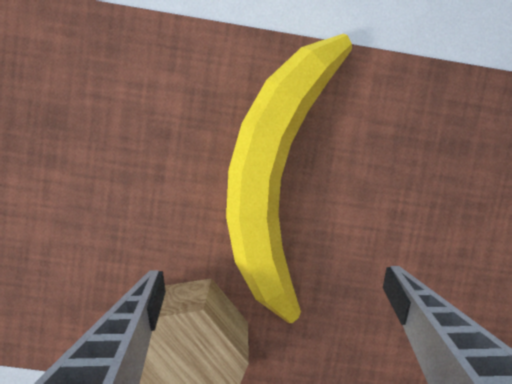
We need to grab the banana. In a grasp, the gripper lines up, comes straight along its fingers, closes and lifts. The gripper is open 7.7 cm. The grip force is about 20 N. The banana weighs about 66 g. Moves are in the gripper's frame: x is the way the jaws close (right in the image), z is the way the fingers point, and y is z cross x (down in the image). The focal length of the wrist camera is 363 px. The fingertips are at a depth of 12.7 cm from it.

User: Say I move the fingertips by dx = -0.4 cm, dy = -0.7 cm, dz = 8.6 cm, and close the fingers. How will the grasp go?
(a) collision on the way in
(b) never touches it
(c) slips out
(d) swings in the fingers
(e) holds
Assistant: e

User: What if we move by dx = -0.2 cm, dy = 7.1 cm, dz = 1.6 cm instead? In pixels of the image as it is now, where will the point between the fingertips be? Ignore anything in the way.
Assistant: (264, 374)

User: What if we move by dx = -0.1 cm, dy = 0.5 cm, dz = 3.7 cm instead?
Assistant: (266, 233)
